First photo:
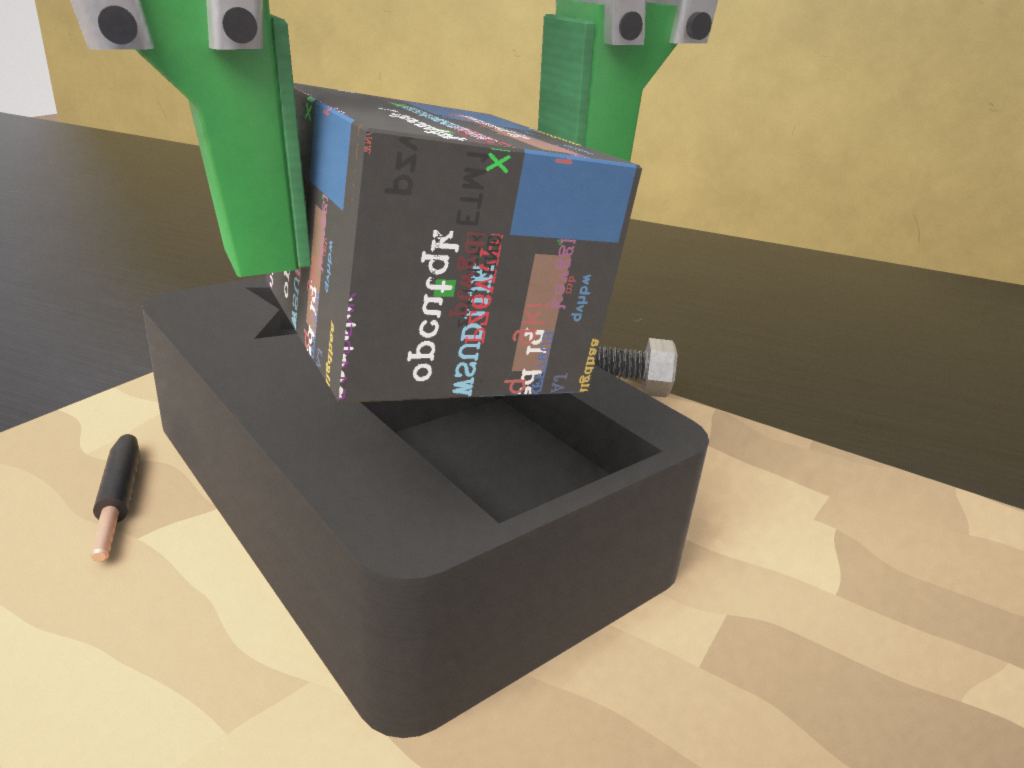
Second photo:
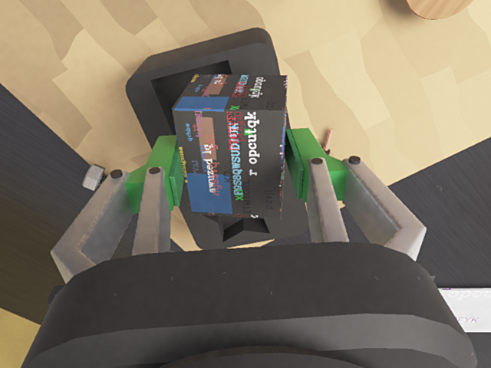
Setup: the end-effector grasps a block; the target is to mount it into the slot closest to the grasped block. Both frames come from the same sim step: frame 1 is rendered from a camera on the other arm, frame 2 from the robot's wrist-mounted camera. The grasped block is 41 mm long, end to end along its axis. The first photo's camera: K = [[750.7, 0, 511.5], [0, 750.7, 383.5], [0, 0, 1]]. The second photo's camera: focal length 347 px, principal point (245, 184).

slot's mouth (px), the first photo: (501, 421)
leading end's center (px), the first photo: (414, 333)
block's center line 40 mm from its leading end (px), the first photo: (443, 124)
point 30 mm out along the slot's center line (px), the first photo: (511, 303)
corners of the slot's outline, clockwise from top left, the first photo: (351, 394), (503, 352), (662, 451), (498, 523)
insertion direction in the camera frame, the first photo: [-0.08, 0.88, 0.47]
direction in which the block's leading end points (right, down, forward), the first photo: [-0.18, 0.90, 0.39]
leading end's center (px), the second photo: (243, 127)
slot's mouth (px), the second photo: (204, 116)
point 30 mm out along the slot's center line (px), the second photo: (199, 138)
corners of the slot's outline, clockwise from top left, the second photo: (150, 80), (228, 59), (252, 148), (184, 163)
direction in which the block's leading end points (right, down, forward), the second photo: [0.13, -0.60, 0.79]
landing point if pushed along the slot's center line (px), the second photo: (243, 106)
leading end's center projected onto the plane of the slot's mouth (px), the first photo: (412, 453)

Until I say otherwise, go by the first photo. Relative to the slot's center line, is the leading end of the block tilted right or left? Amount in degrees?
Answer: left, 6°

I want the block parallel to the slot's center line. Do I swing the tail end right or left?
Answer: left

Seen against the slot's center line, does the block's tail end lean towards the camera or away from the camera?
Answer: away

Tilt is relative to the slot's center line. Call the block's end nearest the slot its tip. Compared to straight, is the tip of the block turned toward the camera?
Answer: Yes

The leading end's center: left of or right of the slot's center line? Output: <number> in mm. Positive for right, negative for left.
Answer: -19.8

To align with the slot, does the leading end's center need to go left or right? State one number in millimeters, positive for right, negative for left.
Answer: 19.8

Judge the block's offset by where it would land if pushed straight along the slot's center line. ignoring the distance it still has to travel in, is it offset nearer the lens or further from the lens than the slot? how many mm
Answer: nearer the lens, 15.0 mm

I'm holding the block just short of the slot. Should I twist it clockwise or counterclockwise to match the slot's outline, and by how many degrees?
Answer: Counterclockwise, 12 degrees.

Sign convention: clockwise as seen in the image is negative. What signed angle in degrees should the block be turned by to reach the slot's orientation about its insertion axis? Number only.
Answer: 12

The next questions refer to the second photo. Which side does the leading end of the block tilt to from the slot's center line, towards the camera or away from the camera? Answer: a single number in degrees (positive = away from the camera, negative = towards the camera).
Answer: -3

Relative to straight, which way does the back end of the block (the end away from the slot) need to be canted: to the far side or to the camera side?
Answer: Camera side

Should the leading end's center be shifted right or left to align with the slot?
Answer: left

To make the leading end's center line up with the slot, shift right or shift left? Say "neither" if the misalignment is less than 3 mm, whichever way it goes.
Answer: left
